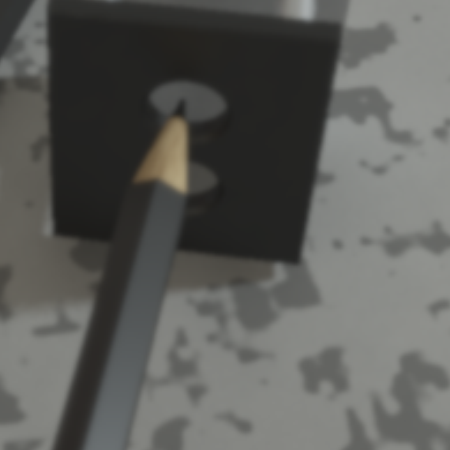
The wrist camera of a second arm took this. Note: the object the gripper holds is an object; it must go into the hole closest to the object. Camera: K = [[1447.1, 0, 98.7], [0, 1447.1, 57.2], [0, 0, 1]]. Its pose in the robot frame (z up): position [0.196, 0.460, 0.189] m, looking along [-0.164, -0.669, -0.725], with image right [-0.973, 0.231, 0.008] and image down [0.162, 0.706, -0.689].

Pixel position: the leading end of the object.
(183, 100)

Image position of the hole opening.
(186, 113)

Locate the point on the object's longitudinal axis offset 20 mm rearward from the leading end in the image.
(150, 221)

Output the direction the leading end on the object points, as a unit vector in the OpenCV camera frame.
[0.23, -0.68, 0.70]

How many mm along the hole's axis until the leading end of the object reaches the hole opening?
0.2 mm

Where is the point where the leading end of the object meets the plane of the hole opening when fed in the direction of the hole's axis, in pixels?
(183, 99)

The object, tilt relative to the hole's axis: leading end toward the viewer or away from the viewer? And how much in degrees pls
2 degrees away

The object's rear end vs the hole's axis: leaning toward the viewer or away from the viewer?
Toward

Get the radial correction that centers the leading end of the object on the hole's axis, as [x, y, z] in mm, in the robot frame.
[-0.5, 0.2, -2.6]

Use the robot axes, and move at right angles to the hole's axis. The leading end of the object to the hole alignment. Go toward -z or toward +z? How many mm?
2.6 mm -z

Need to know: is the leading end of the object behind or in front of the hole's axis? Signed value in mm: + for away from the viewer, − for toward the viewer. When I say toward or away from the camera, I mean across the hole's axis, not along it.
-2.6

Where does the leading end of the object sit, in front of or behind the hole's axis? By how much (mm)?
2.6 mm in front

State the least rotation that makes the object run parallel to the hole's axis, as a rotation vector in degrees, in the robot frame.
[-2, 1, 5]

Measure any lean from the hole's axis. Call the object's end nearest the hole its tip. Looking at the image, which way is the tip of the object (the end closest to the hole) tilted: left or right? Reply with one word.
right
